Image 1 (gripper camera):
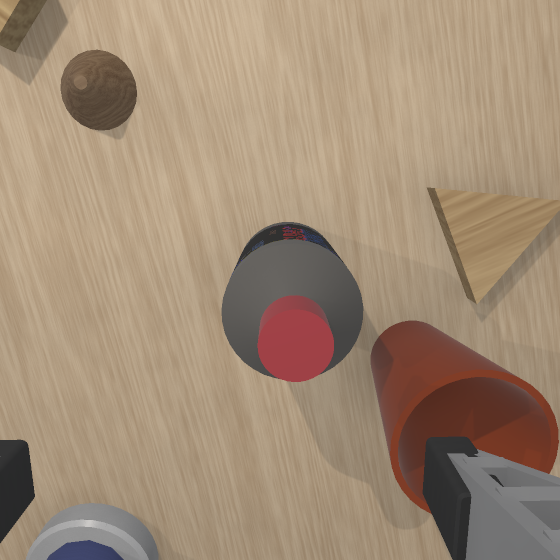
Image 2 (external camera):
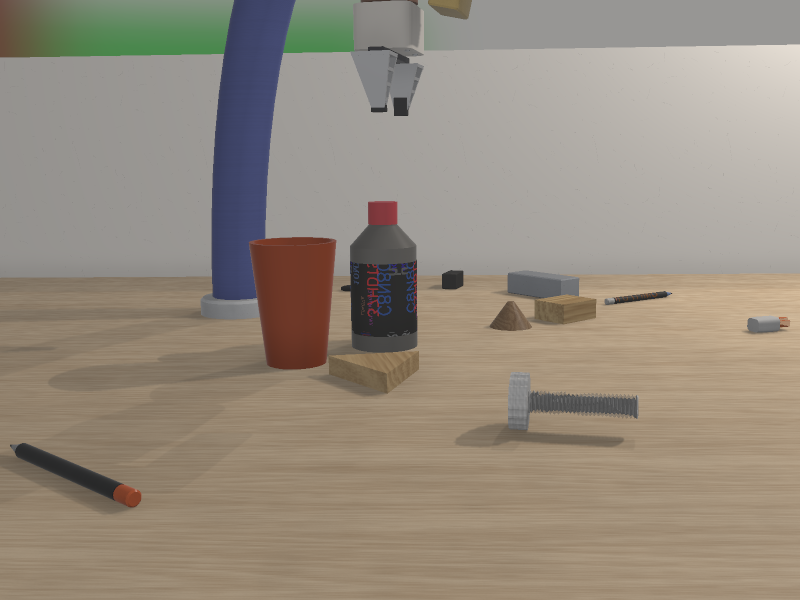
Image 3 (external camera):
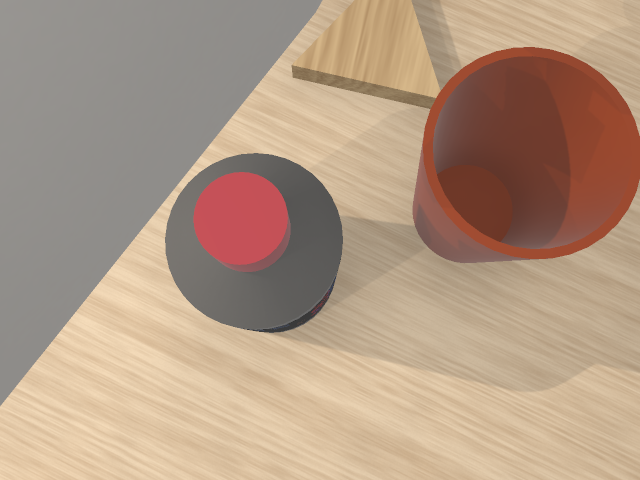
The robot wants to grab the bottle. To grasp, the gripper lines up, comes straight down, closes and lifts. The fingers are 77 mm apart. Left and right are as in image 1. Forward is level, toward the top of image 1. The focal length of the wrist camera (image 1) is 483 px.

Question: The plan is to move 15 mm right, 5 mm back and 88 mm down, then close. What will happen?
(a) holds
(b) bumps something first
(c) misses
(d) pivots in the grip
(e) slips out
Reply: a

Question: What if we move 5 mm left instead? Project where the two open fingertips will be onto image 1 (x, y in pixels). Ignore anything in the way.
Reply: (9, 469) and (400, 466)

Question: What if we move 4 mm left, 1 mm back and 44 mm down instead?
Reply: (95, 380) and (364, 378)

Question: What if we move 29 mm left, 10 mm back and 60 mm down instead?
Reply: (38, 387) and (278, 385)

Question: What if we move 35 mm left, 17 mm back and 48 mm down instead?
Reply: (1, 423) and (257, 421)

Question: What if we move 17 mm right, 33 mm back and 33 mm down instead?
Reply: (167, 504) and (443, 501)
